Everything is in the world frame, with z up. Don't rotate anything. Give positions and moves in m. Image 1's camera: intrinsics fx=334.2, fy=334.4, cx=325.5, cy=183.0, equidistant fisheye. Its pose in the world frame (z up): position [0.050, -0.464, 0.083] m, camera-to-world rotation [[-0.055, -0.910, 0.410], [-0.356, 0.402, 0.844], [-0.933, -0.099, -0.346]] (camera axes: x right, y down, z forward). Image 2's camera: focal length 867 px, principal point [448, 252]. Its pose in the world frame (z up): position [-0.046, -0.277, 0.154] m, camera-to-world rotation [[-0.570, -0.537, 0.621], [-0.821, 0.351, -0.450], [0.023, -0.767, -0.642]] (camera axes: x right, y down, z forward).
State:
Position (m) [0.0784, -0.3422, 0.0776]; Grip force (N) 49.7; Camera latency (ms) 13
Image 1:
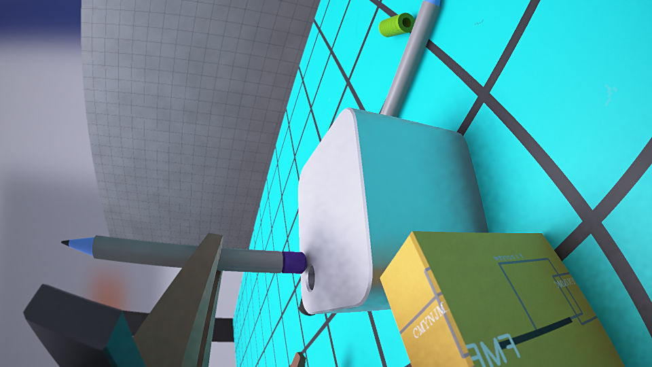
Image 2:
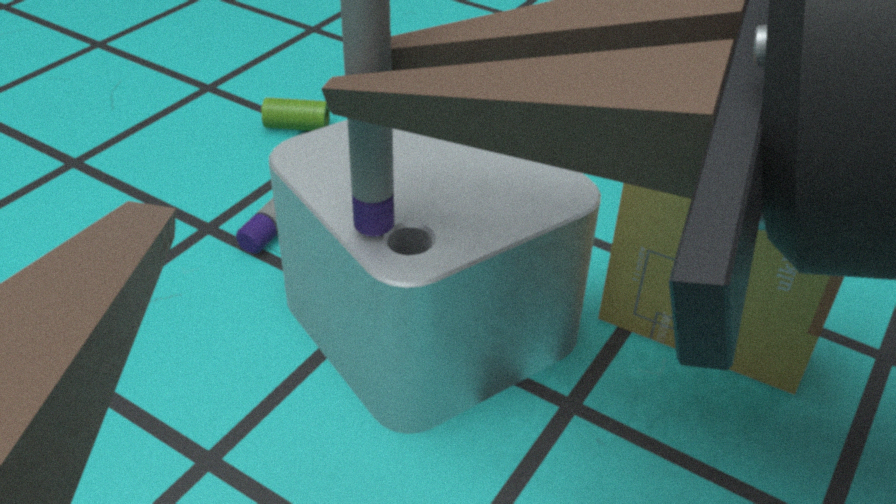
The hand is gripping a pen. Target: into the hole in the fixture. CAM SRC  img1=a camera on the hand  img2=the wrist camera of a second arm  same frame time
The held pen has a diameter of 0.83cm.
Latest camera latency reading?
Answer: 13 ms

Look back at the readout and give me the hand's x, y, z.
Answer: [0.0784, -0.3422, 0.0776]

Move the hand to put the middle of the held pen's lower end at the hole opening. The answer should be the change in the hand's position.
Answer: [-0.0064, -0.0044, -0.0006]
